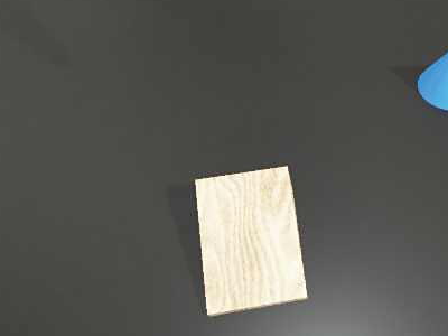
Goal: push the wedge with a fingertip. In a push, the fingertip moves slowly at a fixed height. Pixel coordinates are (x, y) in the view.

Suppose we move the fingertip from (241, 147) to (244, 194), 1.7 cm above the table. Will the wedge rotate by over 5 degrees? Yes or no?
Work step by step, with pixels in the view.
In the view, it goes mostly down.
The center of mass is at (250, 226). Projected to the push's height, it's at (246, 217).
The push's line passes through the center of mass.
Pushing down, through the center of mass, slides it with almost no turn.
Answer: No
